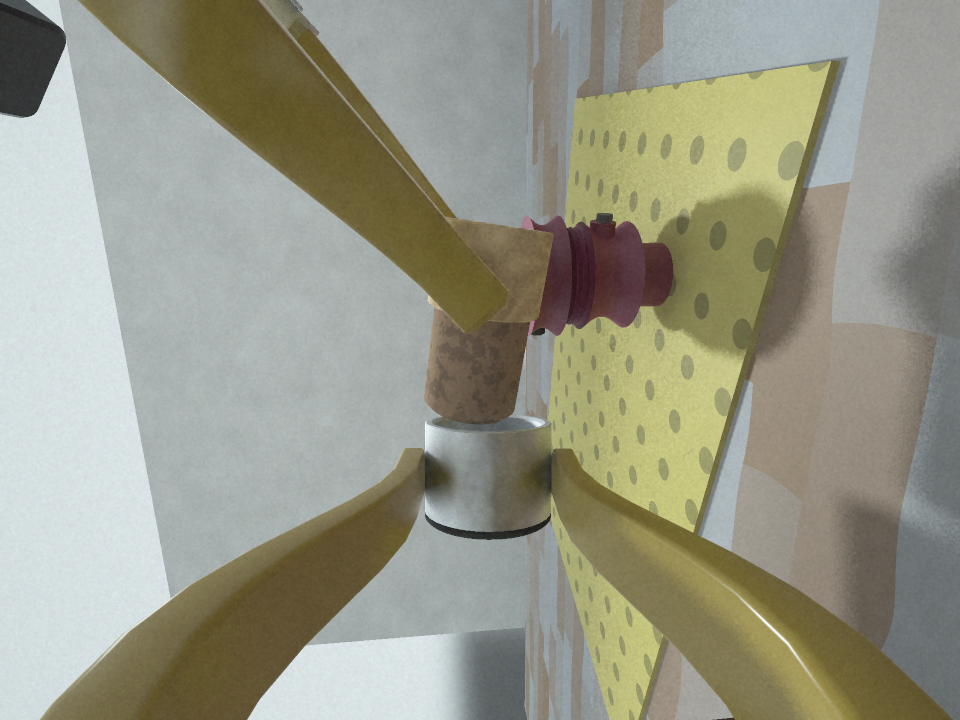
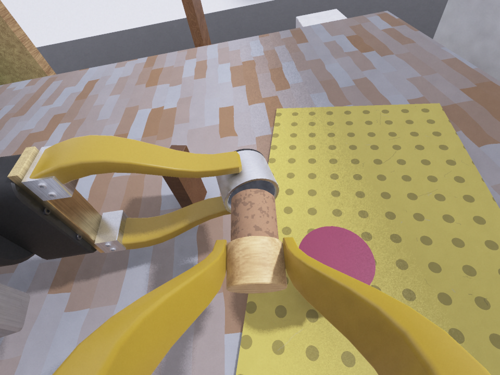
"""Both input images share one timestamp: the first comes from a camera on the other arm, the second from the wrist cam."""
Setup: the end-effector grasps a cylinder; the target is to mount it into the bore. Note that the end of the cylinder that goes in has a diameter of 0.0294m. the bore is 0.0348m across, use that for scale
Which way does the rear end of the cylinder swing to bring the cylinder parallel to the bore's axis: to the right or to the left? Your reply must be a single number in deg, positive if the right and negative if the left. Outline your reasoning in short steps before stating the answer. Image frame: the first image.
Tip at x=468, y=407
50 mm back along its center line: x=491, y=249
If it were straight, that would be at x=469, y=251
The difference has a component of 22.6 px to the right
At about 3.27 px/mm, that's 22.6 / 3.27 = 6.9 mm
Its rear end leans asin(6.9 / 50) = 8° that way, so its tip points to the left
Answer: -8
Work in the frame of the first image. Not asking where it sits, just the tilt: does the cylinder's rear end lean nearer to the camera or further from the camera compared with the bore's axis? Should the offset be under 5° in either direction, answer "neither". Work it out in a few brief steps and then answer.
If it were straight, the cylinder would be seen about 83° from end-on
It's seen about 68° from end-on
Its rear end leans 83 - 68 = 15° nearer to the camera, so its tip points further from the camera
Answer: nearer
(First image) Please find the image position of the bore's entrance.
x=488, y=421
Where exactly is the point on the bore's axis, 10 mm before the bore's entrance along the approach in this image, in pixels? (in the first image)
x=488, y=390
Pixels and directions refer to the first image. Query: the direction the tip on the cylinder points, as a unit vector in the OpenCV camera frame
[-0.14, 0.95, 0.29]
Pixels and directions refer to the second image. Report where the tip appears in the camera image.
x=252, y=198
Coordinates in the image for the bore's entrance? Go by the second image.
x=252, y=198
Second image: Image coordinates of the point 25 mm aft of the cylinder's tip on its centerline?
x=254, y=233
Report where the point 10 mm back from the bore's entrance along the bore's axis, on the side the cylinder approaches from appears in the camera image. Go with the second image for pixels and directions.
x=256, y=209
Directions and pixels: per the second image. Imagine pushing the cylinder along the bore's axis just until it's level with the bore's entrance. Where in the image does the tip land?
x=250, y=193
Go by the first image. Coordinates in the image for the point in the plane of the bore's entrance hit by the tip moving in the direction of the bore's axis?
x=468, y=421
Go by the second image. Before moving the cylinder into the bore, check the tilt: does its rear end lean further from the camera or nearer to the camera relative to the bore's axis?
further
